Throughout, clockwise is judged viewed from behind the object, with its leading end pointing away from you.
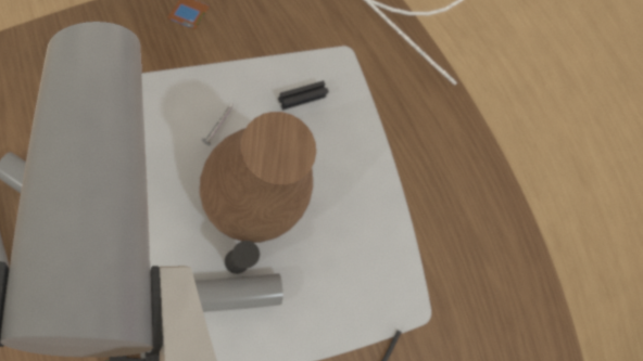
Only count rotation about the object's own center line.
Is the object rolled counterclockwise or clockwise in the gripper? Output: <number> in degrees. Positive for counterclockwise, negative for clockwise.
6

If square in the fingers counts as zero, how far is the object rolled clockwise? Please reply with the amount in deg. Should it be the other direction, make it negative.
-6
